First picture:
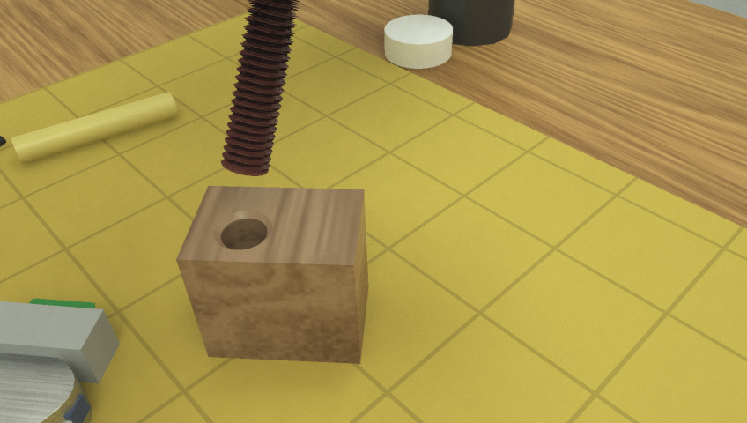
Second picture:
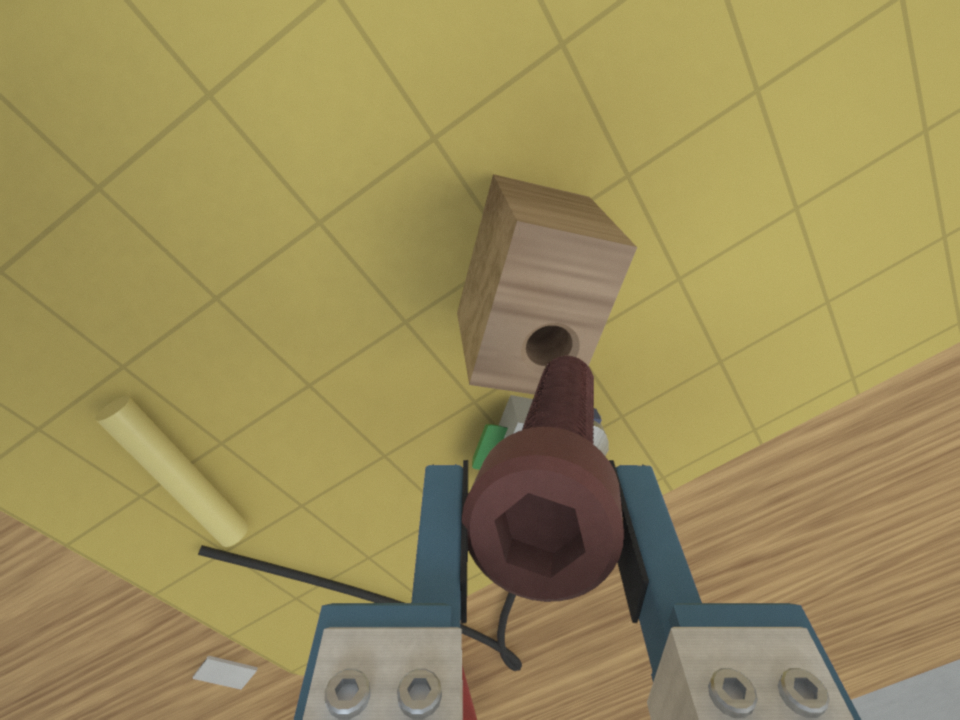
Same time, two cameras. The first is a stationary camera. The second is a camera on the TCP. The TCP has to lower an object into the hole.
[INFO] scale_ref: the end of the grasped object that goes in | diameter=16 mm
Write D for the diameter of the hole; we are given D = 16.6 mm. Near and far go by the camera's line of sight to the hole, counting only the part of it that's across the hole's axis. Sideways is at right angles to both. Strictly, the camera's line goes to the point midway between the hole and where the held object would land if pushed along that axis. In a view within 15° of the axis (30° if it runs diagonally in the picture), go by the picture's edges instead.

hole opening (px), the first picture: (243, 229)
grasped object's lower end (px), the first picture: (244, 168)
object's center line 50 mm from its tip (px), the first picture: (272, 13)
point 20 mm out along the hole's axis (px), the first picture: (233, 185)
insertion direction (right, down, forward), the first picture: [0.03, 0.76, 0.66]
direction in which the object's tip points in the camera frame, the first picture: [-0.24, 0.91, 0.33]
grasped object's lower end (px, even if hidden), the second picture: (567, 380)
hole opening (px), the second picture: (550, 349)
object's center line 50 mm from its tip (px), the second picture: (556, 440)
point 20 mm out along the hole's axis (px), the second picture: (564, 381)
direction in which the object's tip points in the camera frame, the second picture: [0.19, -0.23, 0.95]
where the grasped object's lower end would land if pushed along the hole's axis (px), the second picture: (548, 337)
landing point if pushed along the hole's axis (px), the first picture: (256, 226)
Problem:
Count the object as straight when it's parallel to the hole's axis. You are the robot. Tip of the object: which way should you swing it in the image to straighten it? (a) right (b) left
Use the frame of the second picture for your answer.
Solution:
b
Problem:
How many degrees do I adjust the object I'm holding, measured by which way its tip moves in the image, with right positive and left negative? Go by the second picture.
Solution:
-8.5°
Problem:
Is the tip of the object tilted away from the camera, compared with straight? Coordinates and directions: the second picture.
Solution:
Yes
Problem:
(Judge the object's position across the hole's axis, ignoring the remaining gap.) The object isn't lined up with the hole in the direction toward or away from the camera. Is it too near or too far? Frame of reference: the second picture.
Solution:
Too near
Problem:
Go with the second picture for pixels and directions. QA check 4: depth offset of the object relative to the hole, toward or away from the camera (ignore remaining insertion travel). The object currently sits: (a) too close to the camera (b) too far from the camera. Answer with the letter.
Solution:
a
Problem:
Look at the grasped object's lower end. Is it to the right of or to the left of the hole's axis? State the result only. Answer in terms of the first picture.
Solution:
right
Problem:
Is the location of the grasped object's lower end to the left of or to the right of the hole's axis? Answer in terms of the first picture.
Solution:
right
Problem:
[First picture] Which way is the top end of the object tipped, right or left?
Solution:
It's tipped right.
